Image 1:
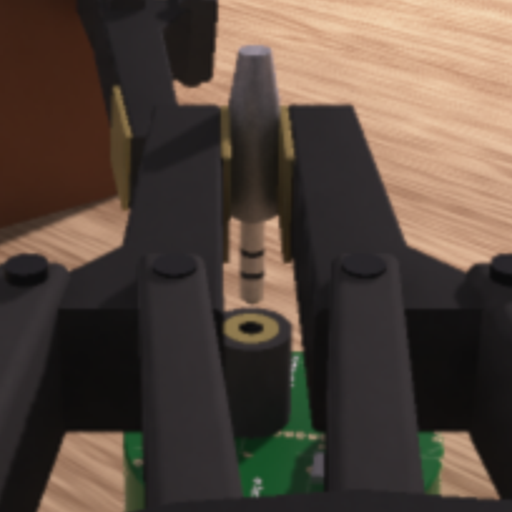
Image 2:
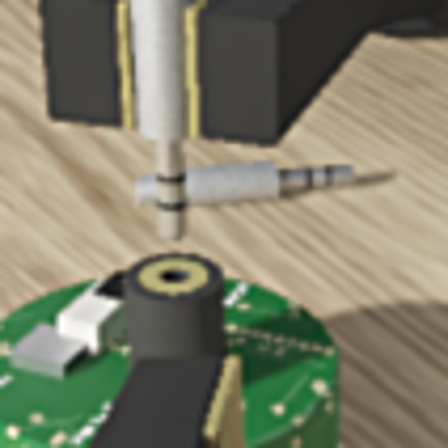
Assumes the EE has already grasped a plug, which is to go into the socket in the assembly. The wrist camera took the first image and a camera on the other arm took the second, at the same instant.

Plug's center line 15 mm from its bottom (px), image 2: (168, 120)
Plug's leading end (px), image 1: (251, 300)
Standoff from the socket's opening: 5.1 mm
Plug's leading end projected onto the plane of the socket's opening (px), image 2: (176, 273)
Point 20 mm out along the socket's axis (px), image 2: (166, 123)
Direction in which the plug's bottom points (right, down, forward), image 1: [0.00, 0.92, 0.40]
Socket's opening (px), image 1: (251, 328)
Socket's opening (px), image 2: (174, 276)
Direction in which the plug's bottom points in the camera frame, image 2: [-0.04, 0.83, 0.56]
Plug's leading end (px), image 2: (174, 236)
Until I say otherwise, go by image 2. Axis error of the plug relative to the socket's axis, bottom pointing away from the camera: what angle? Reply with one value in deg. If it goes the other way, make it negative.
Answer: 0
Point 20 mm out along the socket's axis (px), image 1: (252, 204)
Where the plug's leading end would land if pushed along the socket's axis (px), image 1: (251, 330)
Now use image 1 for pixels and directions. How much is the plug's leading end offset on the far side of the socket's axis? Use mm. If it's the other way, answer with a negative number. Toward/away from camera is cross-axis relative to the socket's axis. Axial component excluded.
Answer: -0.7
